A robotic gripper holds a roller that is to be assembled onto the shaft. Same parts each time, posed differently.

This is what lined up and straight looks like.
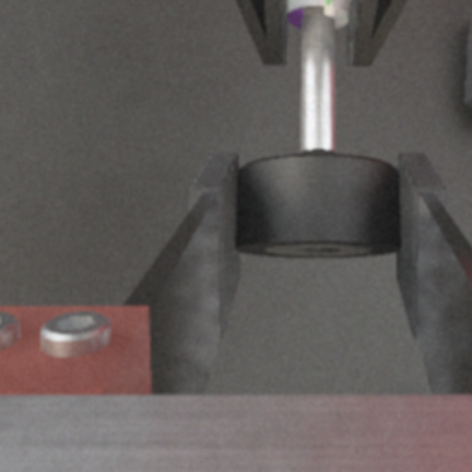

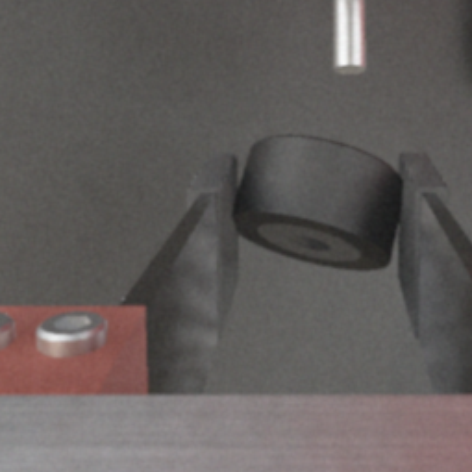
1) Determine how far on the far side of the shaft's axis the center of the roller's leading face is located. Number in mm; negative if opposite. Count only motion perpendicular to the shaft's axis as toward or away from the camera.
-11
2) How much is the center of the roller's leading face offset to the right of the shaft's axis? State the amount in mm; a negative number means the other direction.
-5
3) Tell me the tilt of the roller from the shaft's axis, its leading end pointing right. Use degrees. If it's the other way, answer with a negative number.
14
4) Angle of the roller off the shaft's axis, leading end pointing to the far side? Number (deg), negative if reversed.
9
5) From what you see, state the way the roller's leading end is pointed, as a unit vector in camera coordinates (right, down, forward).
[0.24, -0.87, 0.42]

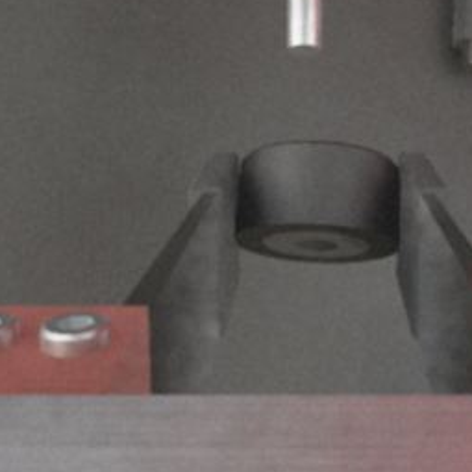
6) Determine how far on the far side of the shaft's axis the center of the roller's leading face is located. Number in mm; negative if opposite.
-1
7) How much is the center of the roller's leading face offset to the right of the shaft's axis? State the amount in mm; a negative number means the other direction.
3
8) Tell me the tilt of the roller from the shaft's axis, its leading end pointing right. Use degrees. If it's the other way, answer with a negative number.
3
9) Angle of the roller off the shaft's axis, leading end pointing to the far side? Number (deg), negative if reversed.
7
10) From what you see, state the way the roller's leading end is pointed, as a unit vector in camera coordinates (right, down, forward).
[0.05, -0.91, 0.41]

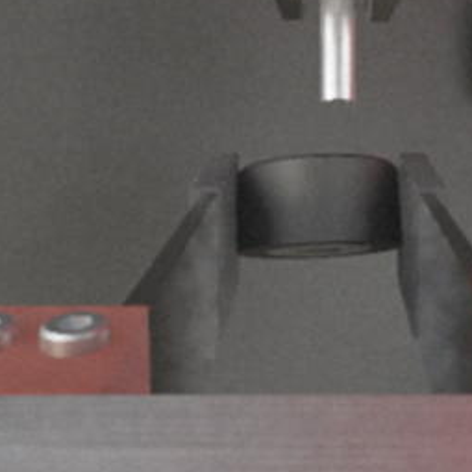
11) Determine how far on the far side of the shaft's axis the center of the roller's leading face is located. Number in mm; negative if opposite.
0
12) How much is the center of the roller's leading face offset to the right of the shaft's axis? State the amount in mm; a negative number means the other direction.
-4
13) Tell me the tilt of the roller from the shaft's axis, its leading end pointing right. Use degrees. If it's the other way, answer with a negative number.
-3
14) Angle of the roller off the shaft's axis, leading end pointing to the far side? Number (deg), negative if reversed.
0
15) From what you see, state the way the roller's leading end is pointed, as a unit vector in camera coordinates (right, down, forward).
[-0.05, -0.95, 0.29]

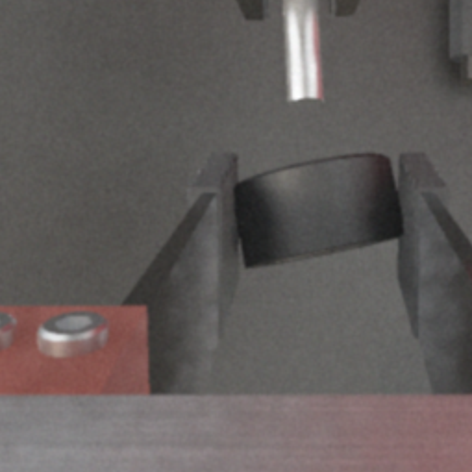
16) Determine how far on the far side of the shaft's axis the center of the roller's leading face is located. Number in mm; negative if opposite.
3
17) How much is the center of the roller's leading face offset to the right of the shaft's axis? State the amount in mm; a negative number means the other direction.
0
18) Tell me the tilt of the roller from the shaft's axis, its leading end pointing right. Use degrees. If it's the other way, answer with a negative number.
-8
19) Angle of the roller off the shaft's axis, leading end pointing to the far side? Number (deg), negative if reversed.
-2
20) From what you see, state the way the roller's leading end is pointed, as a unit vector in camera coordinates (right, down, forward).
[-0.20, -0.95, 0.24]

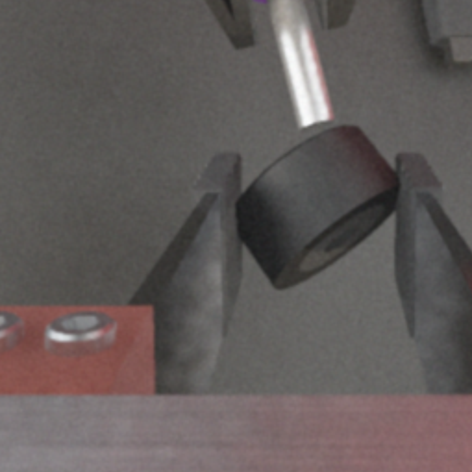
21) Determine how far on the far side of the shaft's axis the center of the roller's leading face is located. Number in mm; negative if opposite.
12
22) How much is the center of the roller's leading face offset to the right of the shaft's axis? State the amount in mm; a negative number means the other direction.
-6
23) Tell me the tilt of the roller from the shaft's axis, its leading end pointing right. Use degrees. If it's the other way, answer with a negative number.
-22
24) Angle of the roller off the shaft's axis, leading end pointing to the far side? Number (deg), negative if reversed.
8
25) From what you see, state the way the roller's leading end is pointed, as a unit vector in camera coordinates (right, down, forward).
[-0.58, -0.73, 0.35]
